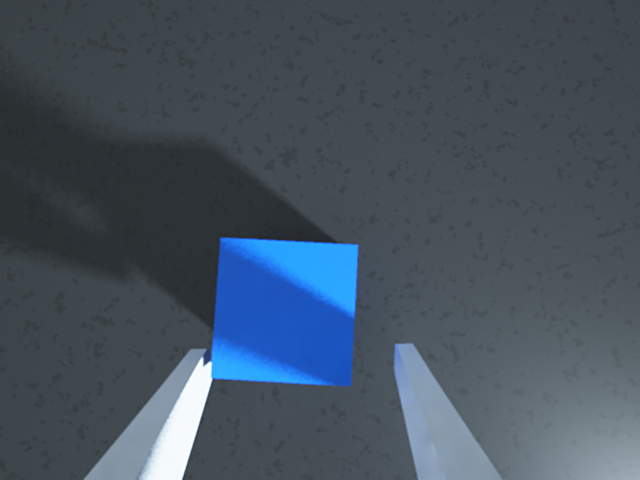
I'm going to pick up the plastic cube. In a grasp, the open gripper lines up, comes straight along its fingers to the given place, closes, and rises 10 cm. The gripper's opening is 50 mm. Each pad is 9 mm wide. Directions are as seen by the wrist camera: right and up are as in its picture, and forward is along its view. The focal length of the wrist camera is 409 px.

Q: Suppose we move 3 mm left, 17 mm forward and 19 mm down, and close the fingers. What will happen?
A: The fingers miss it, and close on air.

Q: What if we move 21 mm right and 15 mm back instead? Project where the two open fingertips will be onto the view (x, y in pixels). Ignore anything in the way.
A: (284, 378) and (496, 373)

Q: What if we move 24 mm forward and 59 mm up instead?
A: (230, 161) and (381, 156)

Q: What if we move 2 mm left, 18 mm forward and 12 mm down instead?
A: (219, 382) and (377, 378)

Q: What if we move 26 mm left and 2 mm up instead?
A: (115, 352) and (299, 347)

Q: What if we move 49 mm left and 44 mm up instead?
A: (30, 200) and (213, 195)

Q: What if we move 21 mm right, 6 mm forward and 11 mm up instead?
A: (288, 316) and (463, 312)
